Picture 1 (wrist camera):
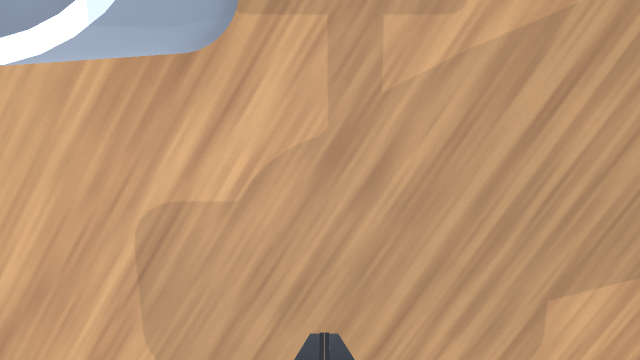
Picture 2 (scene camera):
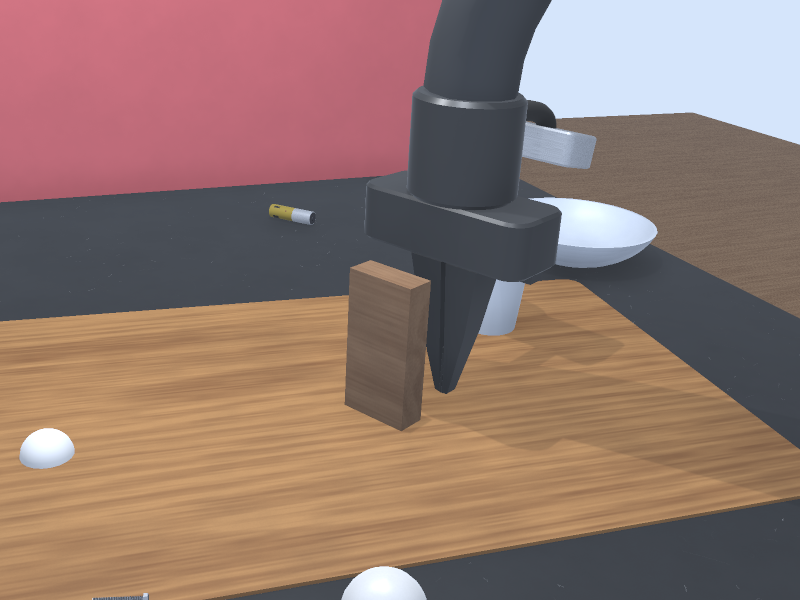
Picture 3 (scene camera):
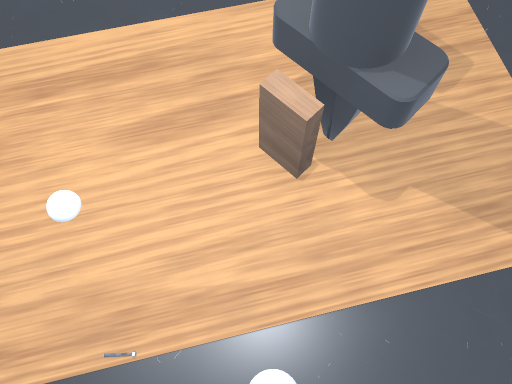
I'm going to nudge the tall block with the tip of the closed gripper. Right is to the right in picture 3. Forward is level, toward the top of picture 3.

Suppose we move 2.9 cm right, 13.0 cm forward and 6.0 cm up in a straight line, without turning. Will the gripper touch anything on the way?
Yes
